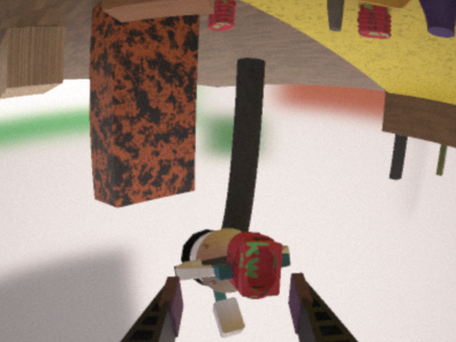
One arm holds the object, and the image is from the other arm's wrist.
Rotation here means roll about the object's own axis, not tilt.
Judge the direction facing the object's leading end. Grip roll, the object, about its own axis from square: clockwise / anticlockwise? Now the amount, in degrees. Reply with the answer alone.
clockwise, 11°
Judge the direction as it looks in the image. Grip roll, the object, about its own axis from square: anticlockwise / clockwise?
clockwise
